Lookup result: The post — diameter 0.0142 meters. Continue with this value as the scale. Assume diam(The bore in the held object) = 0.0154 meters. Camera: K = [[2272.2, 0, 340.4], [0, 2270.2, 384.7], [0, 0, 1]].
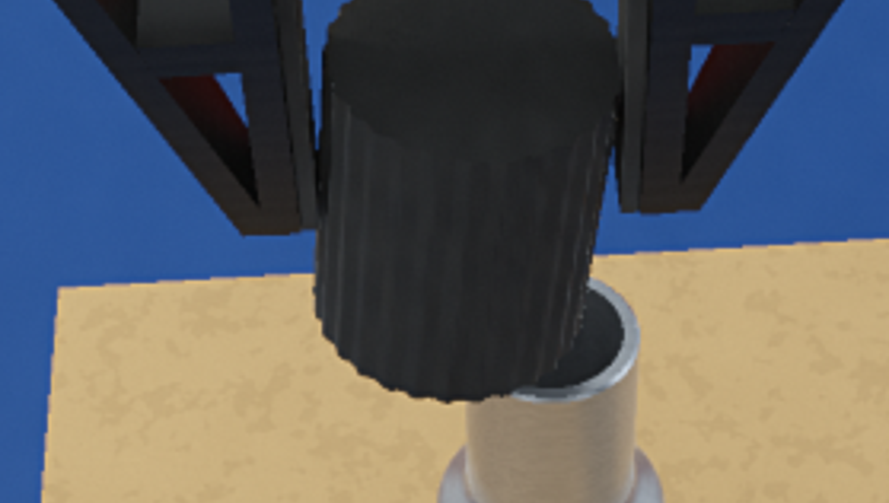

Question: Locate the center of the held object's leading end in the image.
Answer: [447, 299]
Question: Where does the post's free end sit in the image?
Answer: [550, 332]
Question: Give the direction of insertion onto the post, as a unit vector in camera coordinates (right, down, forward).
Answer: [0.07, 0.64, 0.77]
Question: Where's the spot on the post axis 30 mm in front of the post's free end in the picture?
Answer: [551, 49]
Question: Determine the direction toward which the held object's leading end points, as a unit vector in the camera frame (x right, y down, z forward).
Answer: [-0.04, 0.64, 0.77]
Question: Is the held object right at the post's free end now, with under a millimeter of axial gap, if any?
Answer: No
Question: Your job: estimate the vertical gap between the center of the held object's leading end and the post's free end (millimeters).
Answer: 4.2 mm
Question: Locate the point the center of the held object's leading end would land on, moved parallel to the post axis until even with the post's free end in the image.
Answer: [449, 334]
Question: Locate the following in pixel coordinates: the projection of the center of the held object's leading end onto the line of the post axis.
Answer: [551, 297]
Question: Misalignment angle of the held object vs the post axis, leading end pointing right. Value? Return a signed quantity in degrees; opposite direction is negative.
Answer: -6
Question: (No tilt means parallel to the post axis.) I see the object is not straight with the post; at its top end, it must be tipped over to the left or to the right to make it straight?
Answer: It must be tipped to the left.
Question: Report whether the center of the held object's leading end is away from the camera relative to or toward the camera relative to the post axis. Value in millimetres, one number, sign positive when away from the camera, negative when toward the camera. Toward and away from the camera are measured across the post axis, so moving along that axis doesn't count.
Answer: 0.1
